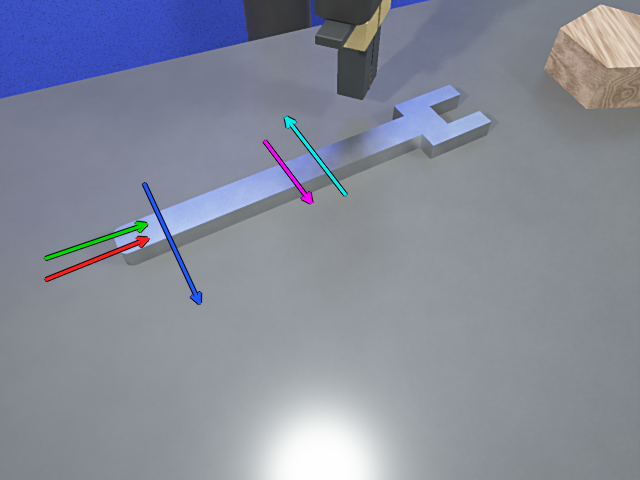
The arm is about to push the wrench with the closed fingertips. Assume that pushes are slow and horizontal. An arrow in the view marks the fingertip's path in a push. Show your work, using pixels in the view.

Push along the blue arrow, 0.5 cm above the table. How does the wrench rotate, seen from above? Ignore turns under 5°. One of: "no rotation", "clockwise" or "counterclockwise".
Center of mass: (328, 165)
Path: (144, 184) to (199, 302)
Looking along the push, its line passes 11.0 cm right of the center of mass.
Pushing on the right turns it counterclockwise.
Answer: counterclockwise
